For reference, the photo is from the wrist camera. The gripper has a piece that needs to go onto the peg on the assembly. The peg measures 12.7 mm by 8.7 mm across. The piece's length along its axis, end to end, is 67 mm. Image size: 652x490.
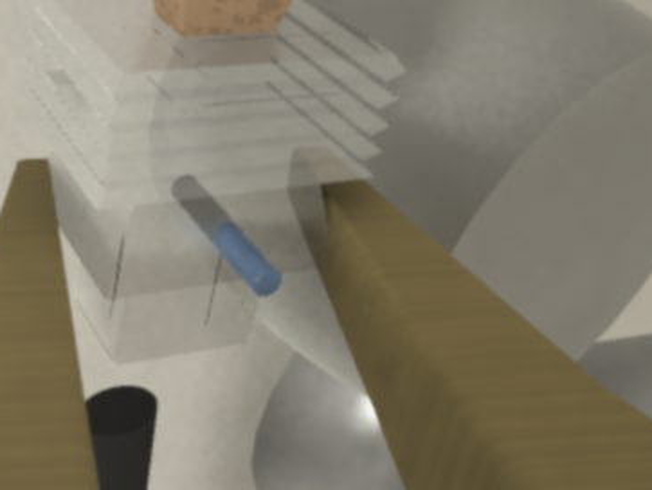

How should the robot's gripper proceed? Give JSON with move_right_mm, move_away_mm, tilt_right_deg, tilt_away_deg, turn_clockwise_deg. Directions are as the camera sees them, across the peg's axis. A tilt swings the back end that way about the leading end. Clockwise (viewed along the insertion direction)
{"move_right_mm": -4.2, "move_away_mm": -0.9, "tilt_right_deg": -3, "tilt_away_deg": -3, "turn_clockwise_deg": -12}
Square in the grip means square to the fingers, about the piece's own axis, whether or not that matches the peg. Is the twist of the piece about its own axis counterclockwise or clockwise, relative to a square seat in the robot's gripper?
counterclockwise
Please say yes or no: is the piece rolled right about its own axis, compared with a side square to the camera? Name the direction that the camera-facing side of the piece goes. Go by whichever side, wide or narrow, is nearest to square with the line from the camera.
yes
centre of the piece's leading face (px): [158, 318]
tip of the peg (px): [117, 410]
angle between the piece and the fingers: 93°
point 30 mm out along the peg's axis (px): [134, 240]
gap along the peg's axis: 17 mm
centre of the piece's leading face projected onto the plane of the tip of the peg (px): [147, 409]
